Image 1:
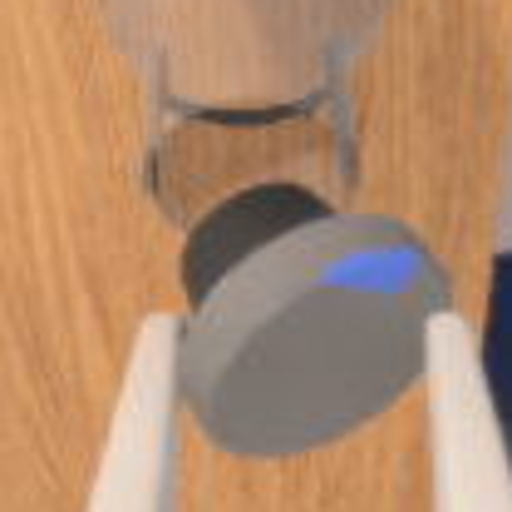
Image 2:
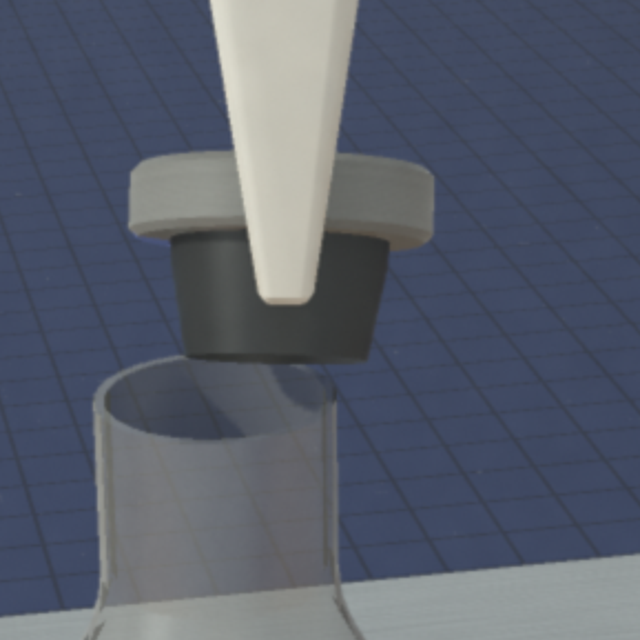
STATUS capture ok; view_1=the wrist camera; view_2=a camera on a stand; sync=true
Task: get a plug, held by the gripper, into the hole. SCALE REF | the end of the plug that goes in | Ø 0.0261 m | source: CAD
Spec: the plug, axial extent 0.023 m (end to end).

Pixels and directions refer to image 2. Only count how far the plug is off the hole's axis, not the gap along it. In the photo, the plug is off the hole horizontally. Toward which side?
The right side

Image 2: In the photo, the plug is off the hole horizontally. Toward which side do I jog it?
The left side

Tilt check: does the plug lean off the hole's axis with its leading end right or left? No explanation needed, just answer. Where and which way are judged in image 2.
left

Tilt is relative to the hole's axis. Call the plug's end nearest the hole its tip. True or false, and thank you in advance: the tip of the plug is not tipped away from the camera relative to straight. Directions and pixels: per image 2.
True

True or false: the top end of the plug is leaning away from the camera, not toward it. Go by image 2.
True
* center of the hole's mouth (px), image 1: (250, 180)
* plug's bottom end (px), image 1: (253, 245)
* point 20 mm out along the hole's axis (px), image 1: (254, 290)
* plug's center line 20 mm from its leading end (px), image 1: (323, 349)
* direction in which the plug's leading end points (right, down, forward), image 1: [-0.47, -0.68, 0.57]
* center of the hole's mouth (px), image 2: (214, 396)
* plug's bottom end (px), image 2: (276, 359)
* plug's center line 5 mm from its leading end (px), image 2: (277, 317)
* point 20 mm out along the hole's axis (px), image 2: (210, 240)
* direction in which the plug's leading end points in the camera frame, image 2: [-0.03, 1.00, -0.02]
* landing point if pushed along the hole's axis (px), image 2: (276, 395)
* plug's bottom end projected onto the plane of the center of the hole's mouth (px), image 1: (252, 220)

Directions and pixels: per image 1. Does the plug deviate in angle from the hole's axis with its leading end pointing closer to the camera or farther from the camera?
closer

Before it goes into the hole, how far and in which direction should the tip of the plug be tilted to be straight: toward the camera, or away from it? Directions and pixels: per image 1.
2° away from the camera
